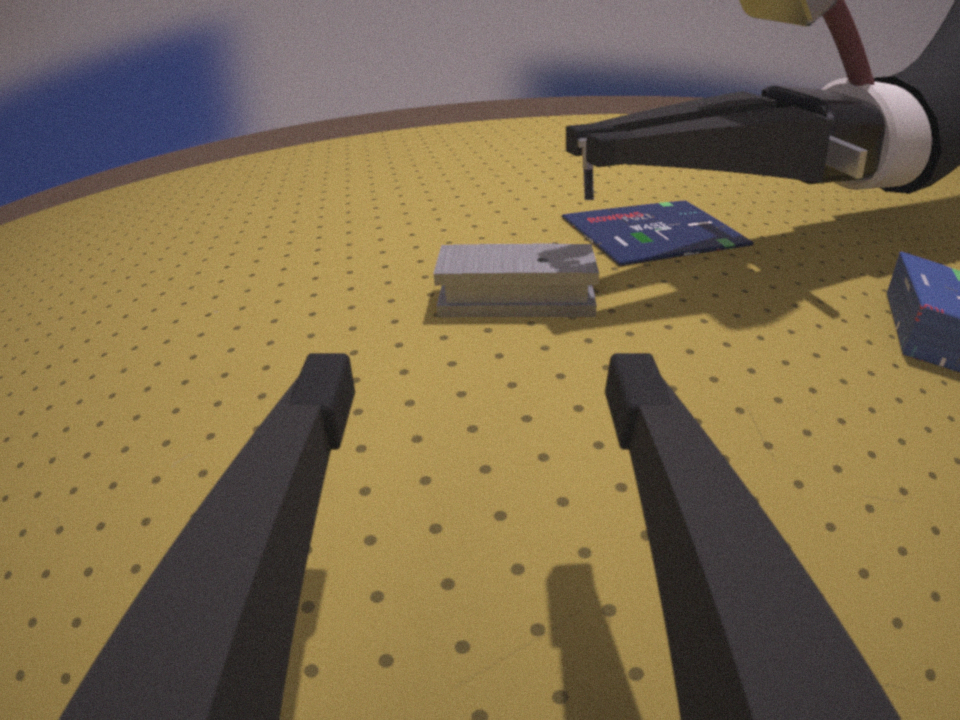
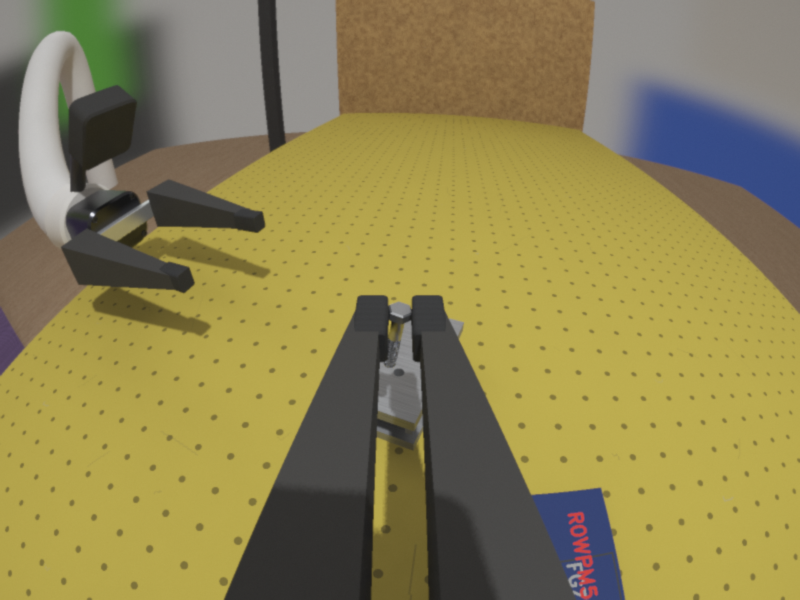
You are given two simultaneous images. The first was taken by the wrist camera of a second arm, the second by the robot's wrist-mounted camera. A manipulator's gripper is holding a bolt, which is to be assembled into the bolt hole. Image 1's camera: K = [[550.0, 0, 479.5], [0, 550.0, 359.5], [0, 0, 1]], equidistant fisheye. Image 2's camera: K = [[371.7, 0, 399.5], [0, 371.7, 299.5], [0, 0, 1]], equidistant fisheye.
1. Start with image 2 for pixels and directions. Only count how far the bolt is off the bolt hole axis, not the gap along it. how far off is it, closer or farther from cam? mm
closer, 17.2 mm

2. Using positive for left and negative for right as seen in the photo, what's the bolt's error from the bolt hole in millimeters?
+3.2 mm

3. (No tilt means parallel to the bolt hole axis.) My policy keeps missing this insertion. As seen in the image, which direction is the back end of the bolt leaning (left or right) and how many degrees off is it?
Right, 9 degrees
